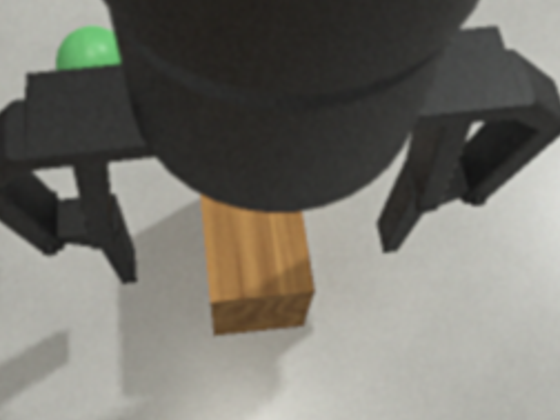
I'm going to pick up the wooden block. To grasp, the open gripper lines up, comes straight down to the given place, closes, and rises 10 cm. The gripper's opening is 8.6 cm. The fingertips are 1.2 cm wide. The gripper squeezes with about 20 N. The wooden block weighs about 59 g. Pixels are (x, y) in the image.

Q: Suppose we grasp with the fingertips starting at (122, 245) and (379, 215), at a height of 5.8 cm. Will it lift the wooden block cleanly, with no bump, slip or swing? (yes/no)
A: no
